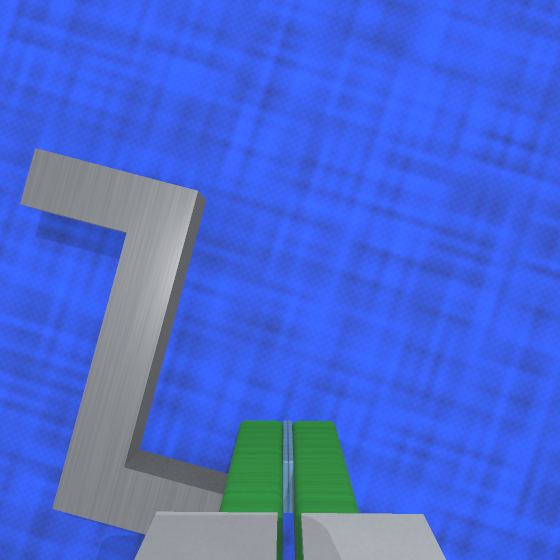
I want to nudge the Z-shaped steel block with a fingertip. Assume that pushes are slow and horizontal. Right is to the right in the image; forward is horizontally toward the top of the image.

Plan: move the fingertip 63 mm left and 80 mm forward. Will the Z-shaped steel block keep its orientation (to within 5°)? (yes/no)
no

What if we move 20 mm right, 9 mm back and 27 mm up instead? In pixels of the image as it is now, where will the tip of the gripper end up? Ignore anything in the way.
(373, 527)
